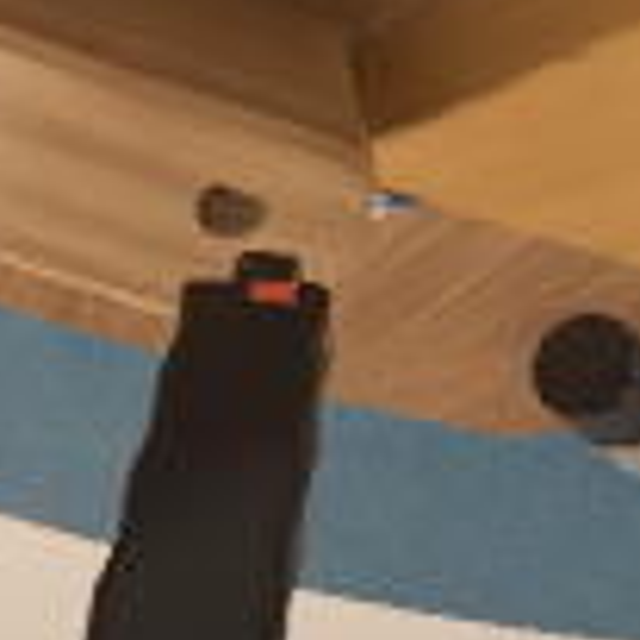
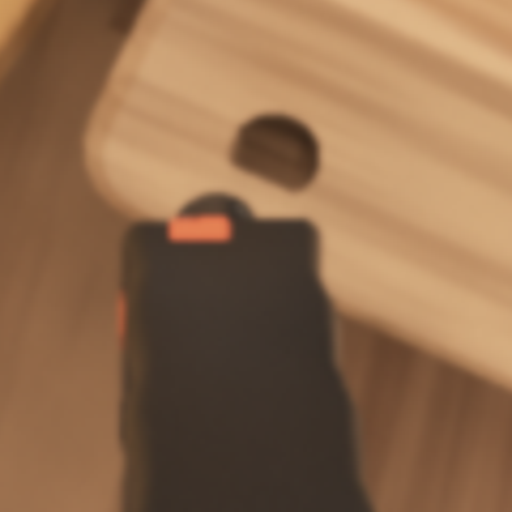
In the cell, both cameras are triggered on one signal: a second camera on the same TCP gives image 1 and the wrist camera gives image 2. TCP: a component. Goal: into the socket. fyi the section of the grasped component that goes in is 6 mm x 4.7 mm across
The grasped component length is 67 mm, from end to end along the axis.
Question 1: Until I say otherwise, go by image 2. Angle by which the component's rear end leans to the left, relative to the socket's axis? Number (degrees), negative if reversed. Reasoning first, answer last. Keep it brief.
Tip at (214, 231)
30 mm back along its center line: (237, 441)
If it were straight, that would be at (143, 458)
The difference has a component of 84.7 px to the right
At about 17.76 px/mm, that's 84.7 / 17.76 = 4.8 mm
Its rear end leans asin(4.8 / 30) = 9° that way, so its tip points to the left
Answer: -9
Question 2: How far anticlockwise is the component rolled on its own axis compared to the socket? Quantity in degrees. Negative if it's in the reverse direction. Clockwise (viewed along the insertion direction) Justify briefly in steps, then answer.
Across its tip, its midline runs from (170, 232) to (258, 231)
Matched to the socket, that would run from (174, 216) to (254, 246)
So it's rolled about 23° anticlockwise
Answer: 23
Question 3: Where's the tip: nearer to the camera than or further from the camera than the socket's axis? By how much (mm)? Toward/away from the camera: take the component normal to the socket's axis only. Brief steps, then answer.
Image 2: tip at (214, 231), socket at (274, 156)
Image 1: tip at (268, 266), socket at (231, 209)
Let g be the gap along the axis, d the offset away from image 2's camera, and s the offset to the right in image 2
s ≈ -2.6 mm
In image 2 it looks 5.9 mm out along the axis: 0.4 g + 0.92 d + 0.02 s = 5.9
In image 1 it looks 5.7 mm out along the axis: 0.49 g - 0.83 d - 0.26 s = 5.7
Solving: g = 12.2 mm, d = 1.2 mm
Answer: Further, 1.2 mm
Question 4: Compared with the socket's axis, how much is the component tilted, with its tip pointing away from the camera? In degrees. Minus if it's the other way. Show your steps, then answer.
Tip at (214, 231)
30 mm back along its center line: (237, 441)
If it were straight, that would be at (143, 458)
The difference has a component of 36.9 px nearer to the camera
At about 16.17 px/mm, that's 36.9 / 16.17 = 2.3 mm
Its rear end leans asin(2.3 / 30) = 4° that way, so its tip points further from the camera
Answer: 4
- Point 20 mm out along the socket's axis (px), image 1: (242, 319)
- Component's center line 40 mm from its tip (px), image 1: (206, 562)
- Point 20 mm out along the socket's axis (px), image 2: (241, 276)
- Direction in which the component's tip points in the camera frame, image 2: [-0.18, -0.18, 0.97]
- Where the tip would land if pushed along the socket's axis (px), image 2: (236, 161)
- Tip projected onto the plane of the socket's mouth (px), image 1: (260, 203)
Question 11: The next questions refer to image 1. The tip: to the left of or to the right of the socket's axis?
Right
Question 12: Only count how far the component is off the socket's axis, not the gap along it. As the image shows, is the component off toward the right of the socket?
Yes
